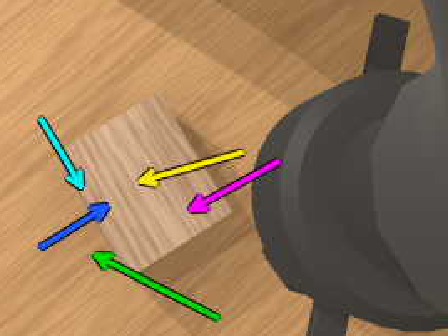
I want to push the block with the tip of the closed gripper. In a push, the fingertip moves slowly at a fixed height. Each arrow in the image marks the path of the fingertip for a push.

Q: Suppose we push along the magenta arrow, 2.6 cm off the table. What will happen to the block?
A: It slides, and turns clockwise by about 25° (seen from above).
